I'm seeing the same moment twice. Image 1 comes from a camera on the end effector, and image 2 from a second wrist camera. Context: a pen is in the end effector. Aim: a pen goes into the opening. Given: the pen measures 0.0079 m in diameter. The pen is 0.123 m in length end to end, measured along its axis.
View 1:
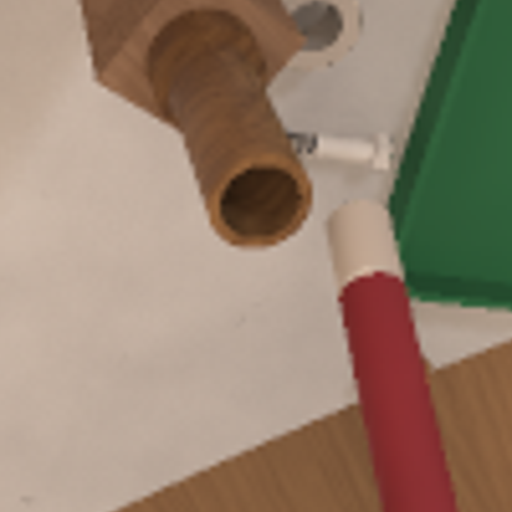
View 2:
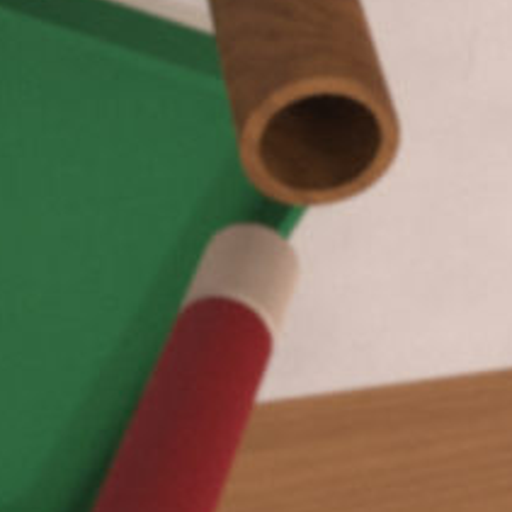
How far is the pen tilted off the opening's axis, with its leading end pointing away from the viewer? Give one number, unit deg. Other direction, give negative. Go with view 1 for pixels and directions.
-17.3
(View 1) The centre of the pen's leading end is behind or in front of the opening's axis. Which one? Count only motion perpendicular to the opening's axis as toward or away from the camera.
Behind
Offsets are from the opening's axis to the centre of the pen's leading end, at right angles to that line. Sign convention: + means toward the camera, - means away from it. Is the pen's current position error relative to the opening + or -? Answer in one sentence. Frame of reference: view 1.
The error is -.
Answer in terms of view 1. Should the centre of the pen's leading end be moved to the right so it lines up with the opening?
No
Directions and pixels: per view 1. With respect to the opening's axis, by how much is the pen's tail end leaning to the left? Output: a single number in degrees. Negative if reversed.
+11.0
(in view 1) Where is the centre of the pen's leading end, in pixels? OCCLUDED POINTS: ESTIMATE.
(356, 216)
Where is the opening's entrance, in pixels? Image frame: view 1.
(260, 202)
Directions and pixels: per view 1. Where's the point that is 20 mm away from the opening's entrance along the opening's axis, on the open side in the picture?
(295, 284)
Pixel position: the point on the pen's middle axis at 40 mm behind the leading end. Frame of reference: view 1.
(417, 497)
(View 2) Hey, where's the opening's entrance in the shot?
(320, 143)
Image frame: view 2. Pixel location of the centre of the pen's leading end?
(254, 259)
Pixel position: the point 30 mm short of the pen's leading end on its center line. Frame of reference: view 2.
(170, 471)
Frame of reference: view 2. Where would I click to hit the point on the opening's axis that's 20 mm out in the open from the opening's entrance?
(362, 304)
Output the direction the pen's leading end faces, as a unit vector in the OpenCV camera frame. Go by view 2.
[0.34, -0.48, 0.81]
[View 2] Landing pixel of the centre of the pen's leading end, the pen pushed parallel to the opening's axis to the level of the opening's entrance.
(252, 250)
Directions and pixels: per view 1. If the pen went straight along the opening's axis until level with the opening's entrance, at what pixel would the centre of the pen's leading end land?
(354, 212)
